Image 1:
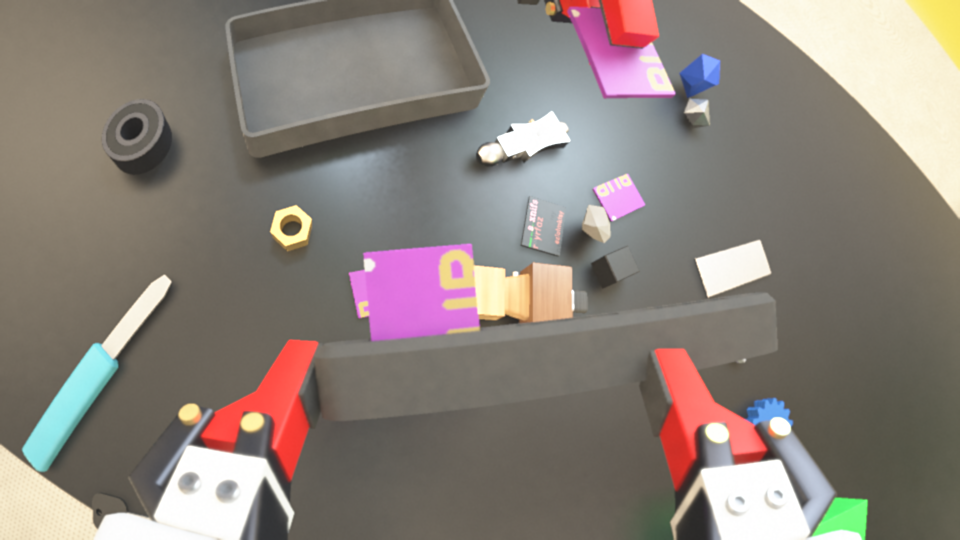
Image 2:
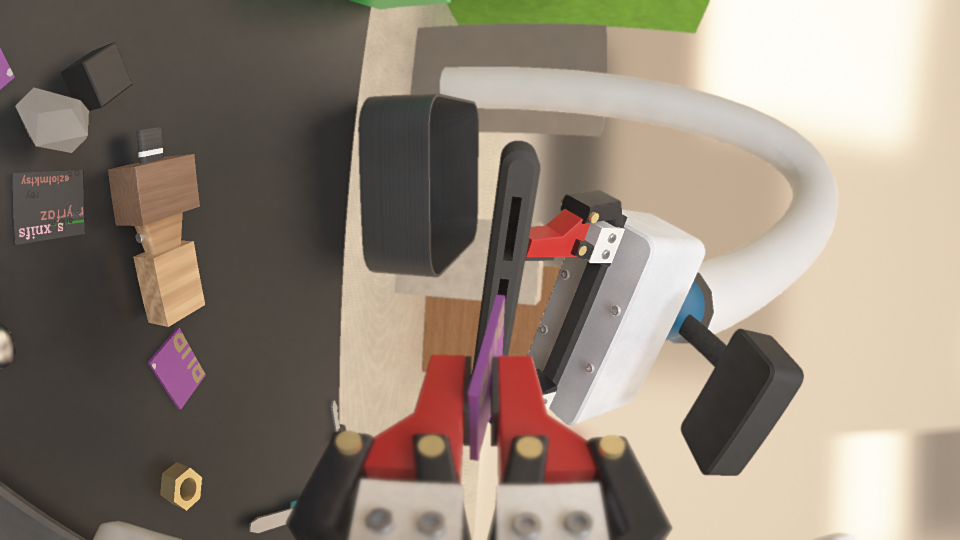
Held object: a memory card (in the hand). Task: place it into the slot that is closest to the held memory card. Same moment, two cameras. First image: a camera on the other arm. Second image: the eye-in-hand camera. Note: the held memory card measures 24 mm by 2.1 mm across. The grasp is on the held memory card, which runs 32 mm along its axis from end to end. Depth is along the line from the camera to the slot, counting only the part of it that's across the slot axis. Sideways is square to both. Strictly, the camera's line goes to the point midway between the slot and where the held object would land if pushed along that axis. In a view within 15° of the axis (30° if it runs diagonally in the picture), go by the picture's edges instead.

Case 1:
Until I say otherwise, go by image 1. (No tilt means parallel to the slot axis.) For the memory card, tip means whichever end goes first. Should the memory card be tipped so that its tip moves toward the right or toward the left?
Its tip should move toward the left.

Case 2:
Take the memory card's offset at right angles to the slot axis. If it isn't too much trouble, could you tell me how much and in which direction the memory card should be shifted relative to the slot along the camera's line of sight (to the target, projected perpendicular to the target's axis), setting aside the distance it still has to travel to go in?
3.2 mm toward the camera

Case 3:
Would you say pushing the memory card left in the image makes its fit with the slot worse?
Yes

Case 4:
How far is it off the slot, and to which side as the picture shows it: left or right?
5.0 mm to the left

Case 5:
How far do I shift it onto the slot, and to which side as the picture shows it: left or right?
5.0 mm to the right

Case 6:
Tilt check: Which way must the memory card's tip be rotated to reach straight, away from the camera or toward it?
The tip must be rotated 5° away from the camera.
